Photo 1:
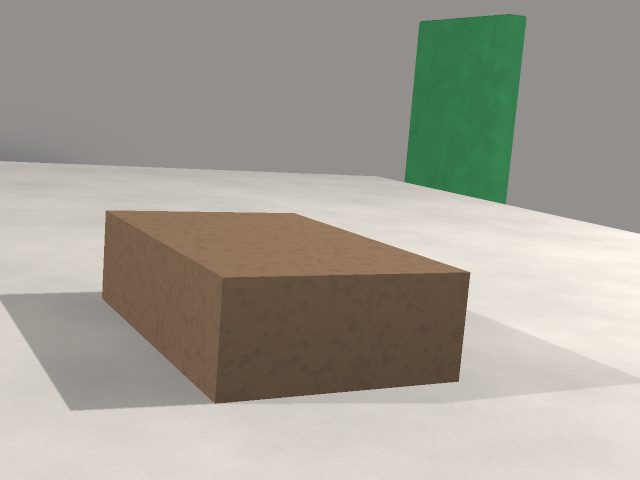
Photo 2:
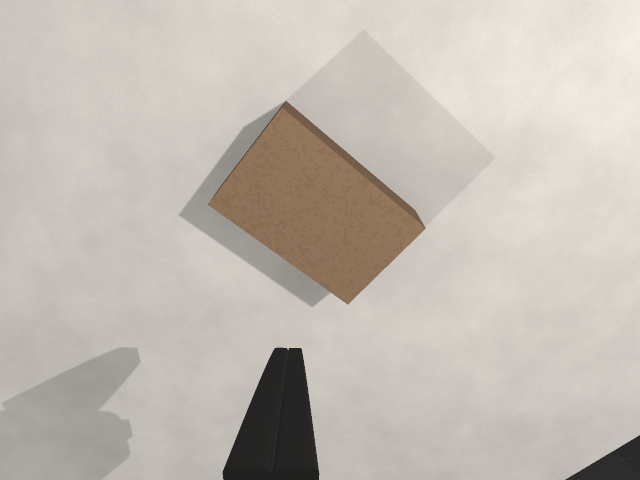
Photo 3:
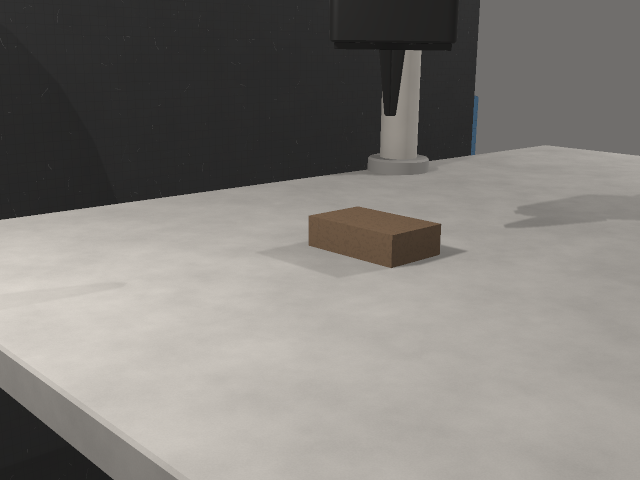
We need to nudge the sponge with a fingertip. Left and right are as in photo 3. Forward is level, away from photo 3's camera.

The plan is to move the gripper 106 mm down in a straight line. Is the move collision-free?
No
